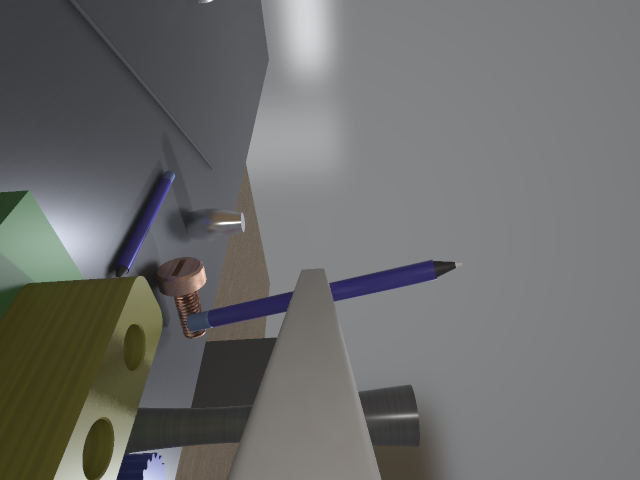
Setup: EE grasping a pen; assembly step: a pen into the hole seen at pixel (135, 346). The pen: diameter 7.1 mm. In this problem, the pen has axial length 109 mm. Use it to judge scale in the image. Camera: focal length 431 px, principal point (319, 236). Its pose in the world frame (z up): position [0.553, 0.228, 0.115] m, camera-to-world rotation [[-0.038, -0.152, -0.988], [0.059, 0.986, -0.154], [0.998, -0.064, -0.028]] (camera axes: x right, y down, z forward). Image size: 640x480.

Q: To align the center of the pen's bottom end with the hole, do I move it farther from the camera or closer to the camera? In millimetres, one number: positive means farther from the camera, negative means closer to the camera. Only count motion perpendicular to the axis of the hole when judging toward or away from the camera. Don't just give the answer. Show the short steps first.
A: Leading end at (189, 323), hole at (135, 346)
Gap along the axis ≈ 1.0 mm
Pushed straight in, it lands at (187, 323)
Its miss has a component of 51.1 px farther from the camera
Scale that way ≈ 1.11 px/mm
Offset = 51.1 / 1.11 = 46.0 mm
Answer: -46.0
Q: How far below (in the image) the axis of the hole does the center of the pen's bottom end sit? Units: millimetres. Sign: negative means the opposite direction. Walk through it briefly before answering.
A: Leading end at (189, 323), hole at (135, 346)
Gap along the axis ≈ 1.0 mm
Pushed straight in, it lands at (187, 323)
Its miss has a component of 19.7 px up in the image
Scale that way ≈ 2.9 px/mm
Offset = 19.7 / 2.9 = 6.8 mm
Answer: -6.8
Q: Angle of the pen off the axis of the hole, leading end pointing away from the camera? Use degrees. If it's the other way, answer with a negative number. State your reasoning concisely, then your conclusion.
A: If it were straight, the pen would be seen about 71° from end-on
It's seen about 55° from end-on
Its tail end leans 71 - 55 = 16° closer to the camera, so its leading end points farther from the camera
Answer: 16
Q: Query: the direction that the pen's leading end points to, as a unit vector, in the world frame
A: [-0.28, 0.14, -0.95]
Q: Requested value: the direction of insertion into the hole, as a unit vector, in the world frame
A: [0.00, 0.00, -1.00]
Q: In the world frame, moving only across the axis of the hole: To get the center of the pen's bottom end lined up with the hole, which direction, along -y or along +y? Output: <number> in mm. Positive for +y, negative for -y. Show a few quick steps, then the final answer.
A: Move down in the image ≈ 6.8 mm, along [0.05, 1.00, 0.00]
Move farther from the camera ≈ -46.2 mm, along [-1.00, 0.05, 0.00]
y: 6.8 × 1.0 + -46.2 × 0.05 = 4.5 mm
Answer: 4.5
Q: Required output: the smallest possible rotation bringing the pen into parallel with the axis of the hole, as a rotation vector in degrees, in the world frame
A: [-8, -17, 0]
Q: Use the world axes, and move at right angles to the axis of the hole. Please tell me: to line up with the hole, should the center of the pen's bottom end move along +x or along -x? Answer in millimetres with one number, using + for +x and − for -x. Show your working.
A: Move down in the image ≈ 6.8 mm, along [0.05, 1.00, 0.00]
Move farther from the camera ≈ -46.2 mm, along [-1.00, 0.05, 0.00]
x: 6.8 × 0.05 + -46.2 × -1.0 = 46.5 mm
Answer: 46.5
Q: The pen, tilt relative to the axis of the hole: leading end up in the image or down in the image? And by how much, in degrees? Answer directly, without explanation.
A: 7° down
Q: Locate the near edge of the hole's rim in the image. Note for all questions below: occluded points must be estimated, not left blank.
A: (124, 348)
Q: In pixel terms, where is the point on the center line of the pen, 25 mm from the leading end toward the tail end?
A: (243, 311)
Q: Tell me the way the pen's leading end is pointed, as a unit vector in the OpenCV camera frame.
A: [-0.93, 0.24, 0.29]
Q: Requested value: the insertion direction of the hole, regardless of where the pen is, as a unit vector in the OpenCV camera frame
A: [-1.00, 0.06, 0.03]
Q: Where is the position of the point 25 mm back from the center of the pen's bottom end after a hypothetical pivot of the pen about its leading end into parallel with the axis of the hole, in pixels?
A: (250, 319)
